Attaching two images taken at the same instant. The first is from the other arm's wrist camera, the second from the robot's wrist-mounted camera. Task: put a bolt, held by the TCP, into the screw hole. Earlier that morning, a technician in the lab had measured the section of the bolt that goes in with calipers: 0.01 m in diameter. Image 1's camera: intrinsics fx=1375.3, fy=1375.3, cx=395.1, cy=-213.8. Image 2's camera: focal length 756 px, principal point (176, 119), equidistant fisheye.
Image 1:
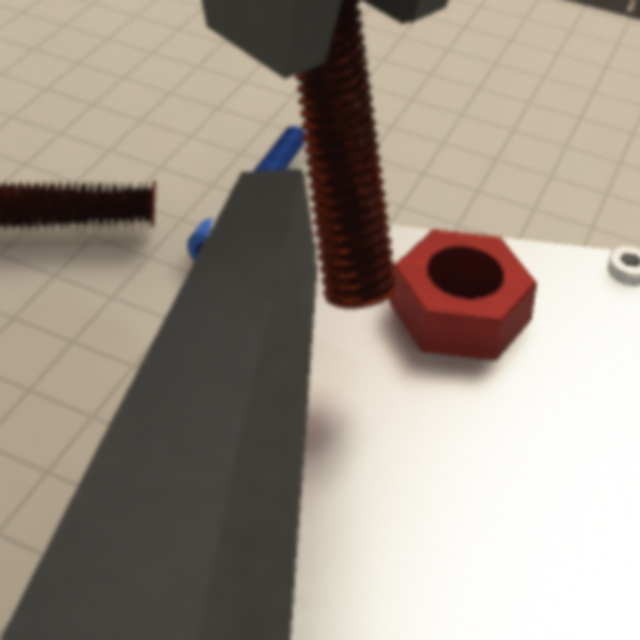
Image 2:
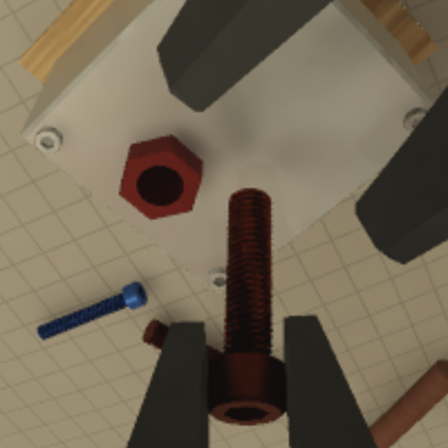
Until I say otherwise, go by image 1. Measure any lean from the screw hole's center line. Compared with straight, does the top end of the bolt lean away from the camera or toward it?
away
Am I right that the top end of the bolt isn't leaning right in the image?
Yes
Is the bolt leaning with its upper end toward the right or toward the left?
Its upper end is leaning toward the left.
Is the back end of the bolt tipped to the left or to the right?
left
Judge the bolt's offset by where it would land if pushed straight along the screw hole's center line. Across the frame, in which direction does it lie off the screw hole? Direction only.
left
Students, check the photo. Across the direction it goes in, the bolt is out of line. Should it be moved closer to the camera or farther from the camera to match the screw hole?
Farther
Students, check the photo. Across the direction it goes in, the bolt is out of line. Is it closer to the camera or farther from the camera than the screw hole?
Closer
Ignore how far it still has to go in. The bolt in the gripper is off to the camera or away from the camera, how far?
To the camera, 15.6 mm.
